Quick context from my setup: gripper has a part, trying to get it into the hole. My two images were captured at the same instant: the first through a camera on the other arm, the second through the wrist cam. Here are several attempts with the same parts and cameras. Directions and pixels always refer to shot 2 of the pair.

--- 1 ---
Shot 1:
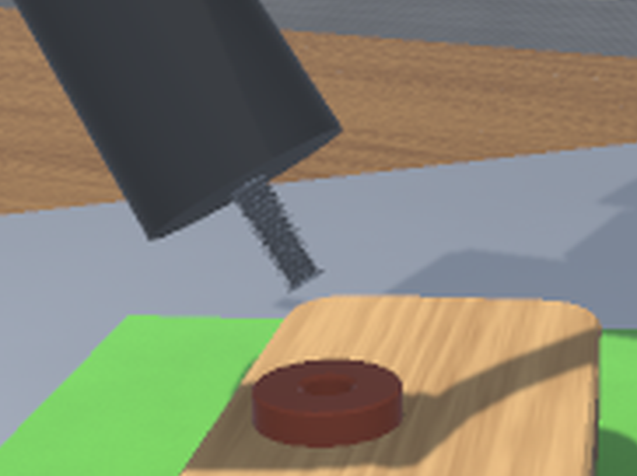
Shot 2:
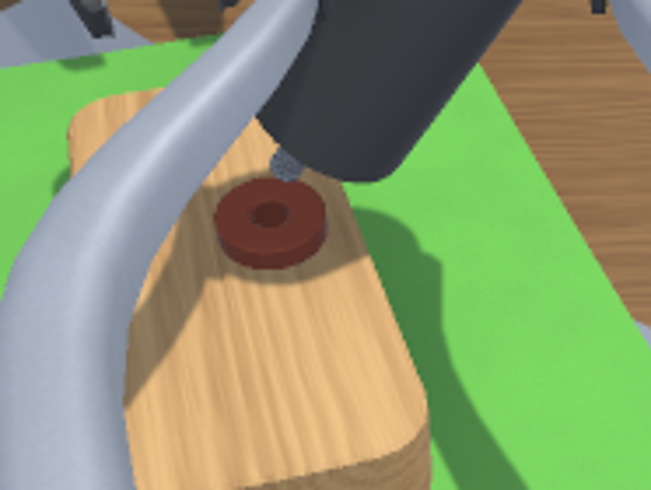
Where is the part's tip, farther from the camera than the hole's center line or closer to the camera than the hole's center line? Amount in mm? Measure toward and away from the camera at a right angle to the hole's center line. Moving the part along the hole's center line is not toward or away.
3.8 mm closer

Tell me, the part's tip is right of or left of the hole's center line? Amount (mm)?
3.6 mm right
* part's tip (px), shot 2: [283, 170]
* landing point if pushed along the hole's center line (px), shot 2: [290, 223]
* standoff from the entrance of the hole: 13.3 mm

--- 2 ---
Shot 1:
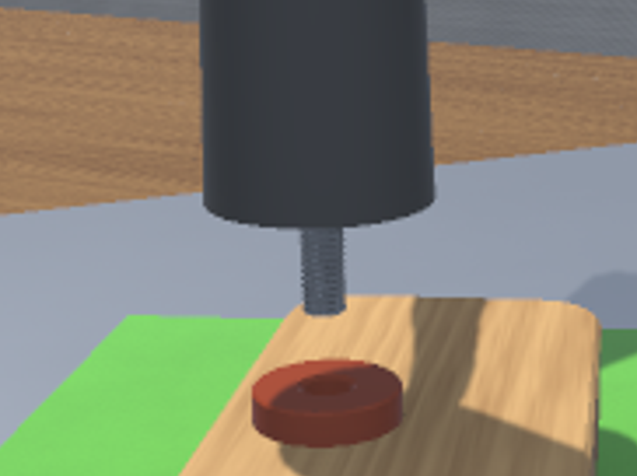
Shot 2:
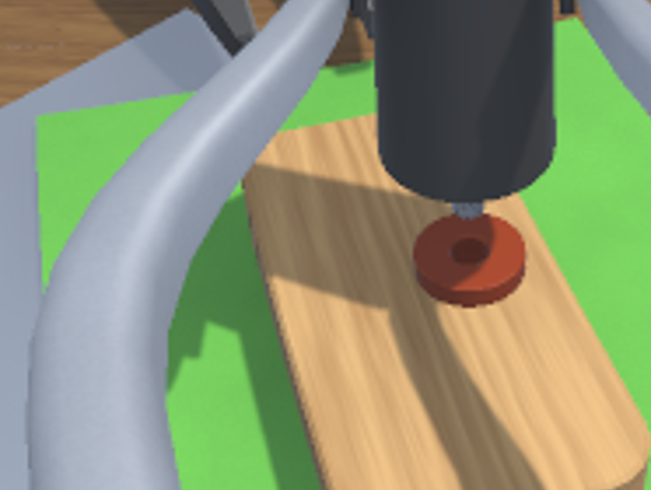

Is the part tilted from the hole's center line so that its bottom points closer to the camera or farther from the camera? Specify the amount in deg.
0.0°

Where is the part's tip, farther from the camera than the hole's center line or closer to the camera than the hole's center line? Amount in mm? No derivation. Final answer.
0.0 mm

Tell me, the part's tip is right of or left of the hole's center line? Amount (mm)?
0.0 mm
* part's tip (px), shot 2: [468, 208]
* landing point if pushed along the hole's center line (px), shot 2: [469, 248]
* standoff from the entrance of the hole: 10.7 mm

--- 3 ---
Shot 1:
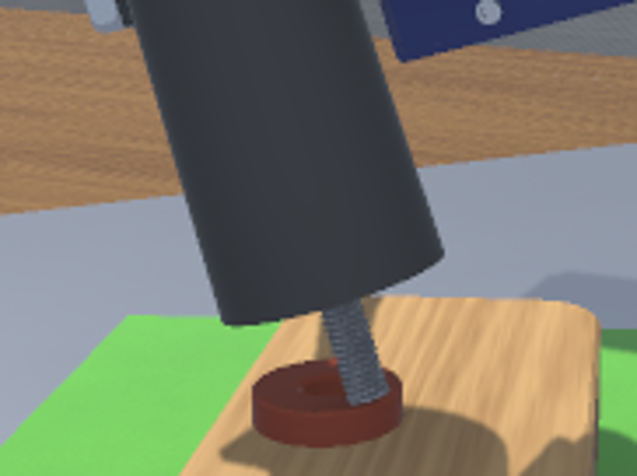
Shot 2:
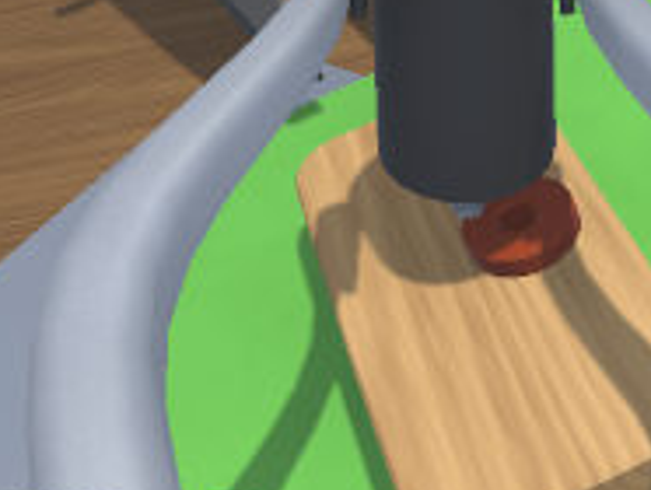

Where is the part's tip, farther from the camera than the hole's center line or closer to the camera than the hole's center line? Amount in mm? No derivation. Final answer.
5.9 mm farther

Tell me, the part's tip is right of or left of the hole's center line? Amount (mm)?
7.1 mm left
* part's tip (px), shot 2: [468, 208]
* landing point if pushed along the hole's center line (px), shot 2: [470, 211]
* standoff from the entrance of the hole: 1.0 mm

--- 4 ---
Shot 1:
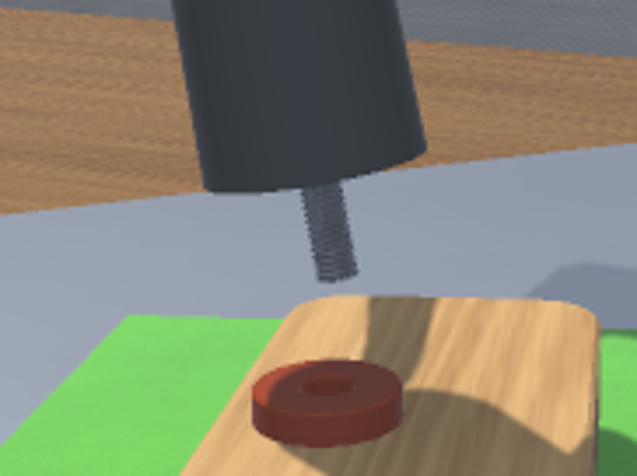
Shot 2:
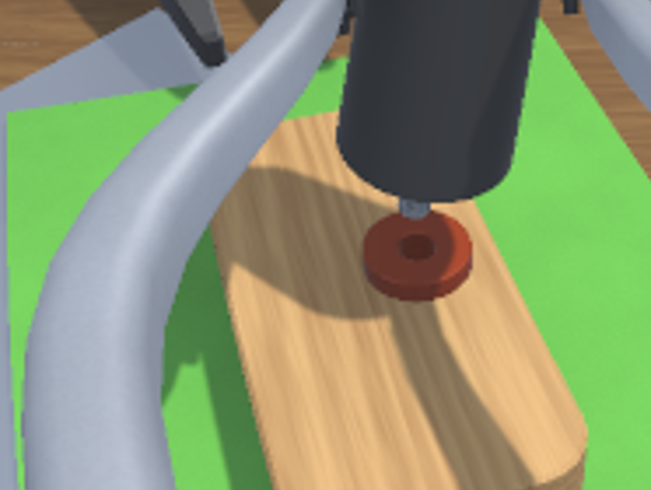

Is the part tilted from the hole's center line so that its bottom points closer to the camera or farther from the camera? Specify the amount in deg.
0.1° closer

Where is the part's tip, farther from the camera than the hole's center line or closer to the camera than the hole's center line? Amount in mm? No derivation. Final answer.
4.4 mm closer
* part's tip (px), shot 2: [413, 208]
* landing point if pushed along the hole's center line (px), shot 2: [417, 261]
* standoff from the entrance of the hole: 14.1 mm

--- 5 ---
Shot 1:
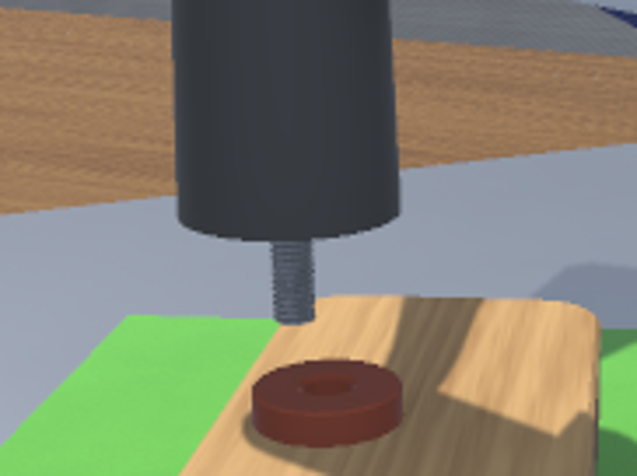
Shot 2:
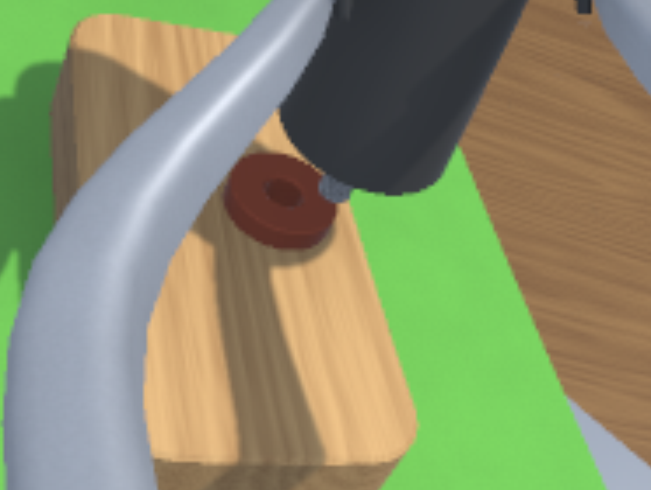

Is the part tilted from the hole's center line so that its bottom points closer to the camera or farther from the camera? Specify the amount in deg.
0.0°

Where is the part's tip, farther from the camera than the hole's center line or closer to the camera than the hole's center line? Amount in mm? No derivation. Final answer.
2.7 mm closer

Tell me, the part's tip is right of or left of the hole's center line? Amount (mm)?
7.8 mm right
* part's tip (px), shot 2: [333, 191]
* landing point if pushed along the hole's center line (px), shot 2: [320, 218]
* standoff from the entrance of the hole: 7.2 mm

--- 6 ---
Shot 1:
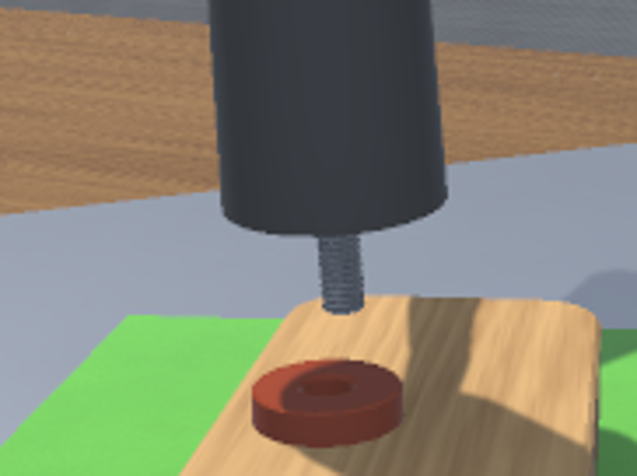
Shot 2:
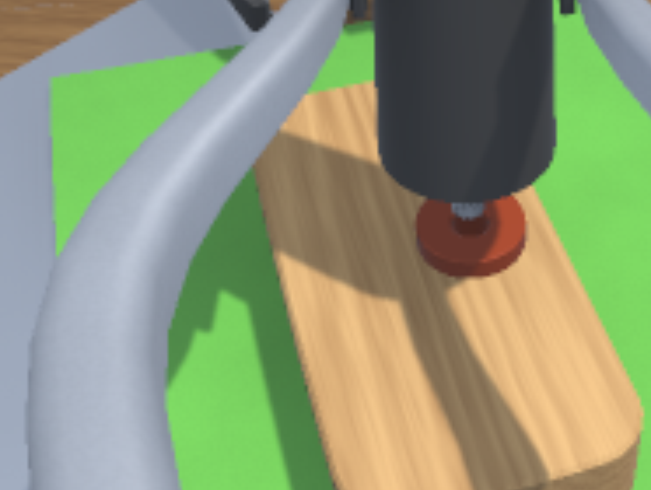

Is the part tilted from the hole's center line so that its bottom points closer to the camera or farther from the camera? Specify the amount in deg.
3.8° closer

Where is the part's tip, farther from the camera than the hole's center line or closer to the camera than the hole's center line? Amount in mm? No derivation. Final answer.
5.3 mm closer

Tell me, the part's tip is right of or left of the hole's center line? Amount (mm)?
0.3 mm left
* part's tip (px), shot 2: [468, 208]
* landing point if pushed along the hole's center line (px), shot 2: [469, 241]
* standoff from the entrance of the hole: 9.5 mm
